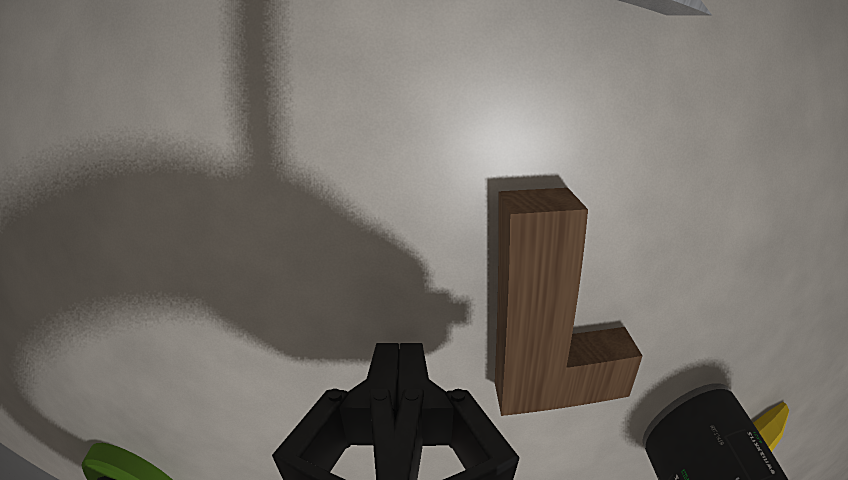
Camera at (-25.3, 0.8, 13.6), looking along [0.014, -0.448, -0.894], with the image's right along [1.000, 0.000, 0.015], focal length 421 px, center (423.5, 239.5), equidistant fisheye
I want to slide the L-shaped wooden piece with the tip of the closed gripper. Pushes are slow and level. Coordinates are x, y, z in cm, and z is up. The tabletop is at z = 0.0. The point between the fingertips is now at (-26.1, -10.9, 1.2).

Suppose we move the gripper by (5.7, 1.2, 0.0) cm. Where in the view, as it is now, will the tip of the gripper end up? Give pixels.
(545, 336)

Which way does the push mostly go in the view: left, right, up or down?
right

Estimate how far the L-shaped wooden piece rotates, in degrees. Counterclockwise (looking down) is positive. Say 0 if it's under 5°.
0
